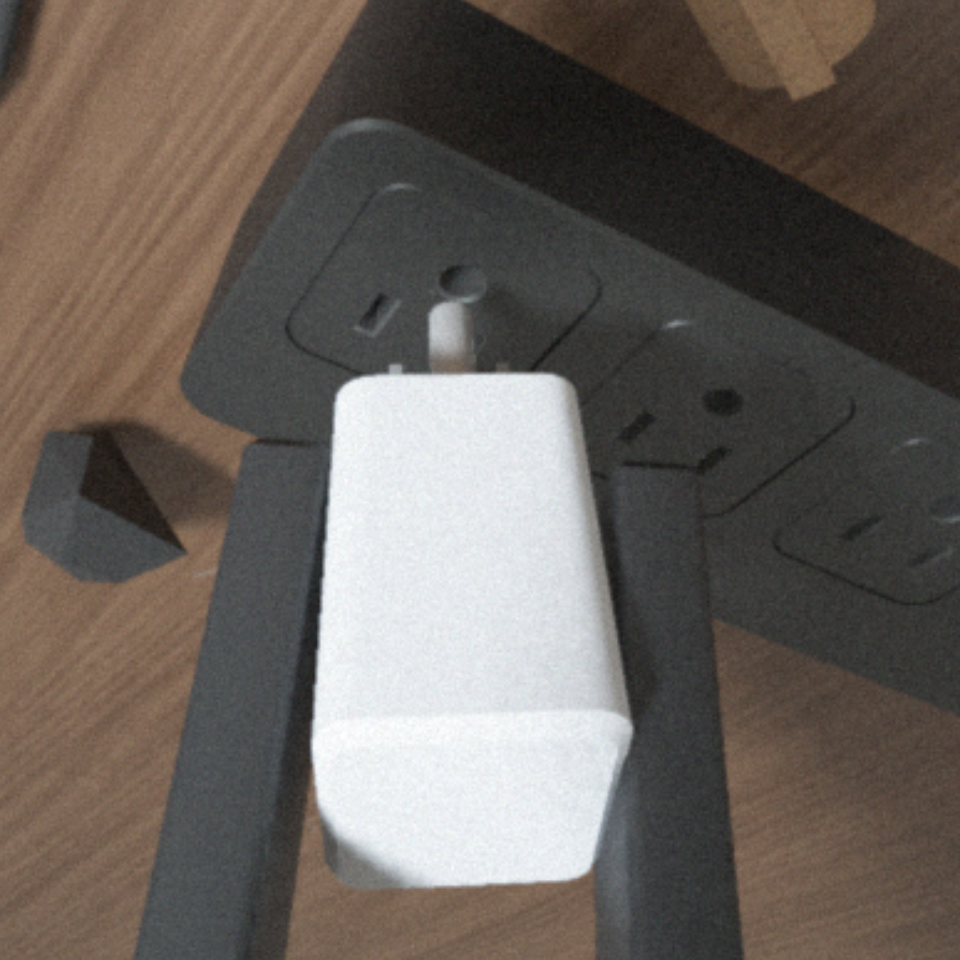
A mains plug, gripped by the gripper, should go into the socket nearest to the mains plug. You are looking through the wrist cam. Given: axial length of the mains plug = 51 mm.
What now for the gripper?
Tilt the mains plug's back end 7 degrees to the left and 3 degrees further from the camera, pivoting on its tip. Twist it 27 degrees clockwise, as seen from its back end. Move the mains plug 1.9 mm to the left and 3.7 mm further from the camera. Then push it straight in.
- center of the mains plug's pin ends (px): [449, 350]
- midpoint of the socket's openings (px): [438, 311]
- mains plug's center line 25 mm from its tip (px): [457, 535]
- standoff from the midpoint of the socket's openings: 9.4 mm
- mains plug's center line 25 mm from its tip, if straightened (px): [424, 539]
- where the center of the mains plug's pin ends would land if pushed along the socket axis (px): [456, 293]
